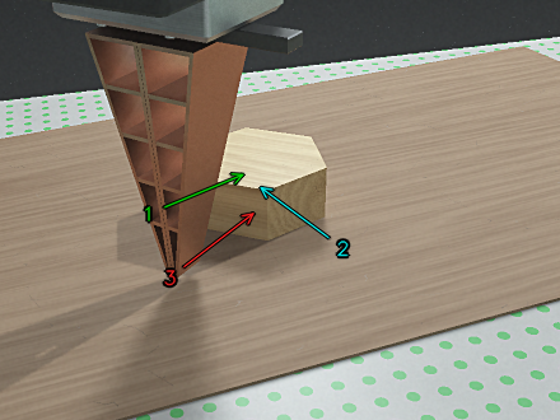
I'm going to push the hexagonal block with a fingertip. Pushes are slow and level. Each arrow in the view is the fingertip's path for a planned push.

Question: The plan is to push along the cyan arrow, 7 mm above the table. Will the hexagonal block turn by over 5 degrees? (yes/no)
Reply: yes
